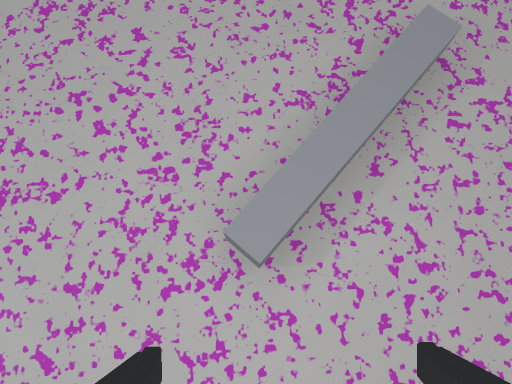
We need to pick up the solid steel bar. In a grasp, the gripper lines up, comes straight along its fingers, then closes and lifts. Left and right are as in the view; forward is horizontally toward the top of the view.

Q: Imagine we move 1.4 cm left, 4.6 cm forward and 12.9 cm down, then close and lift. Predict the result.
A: It slips out as the fingers close.
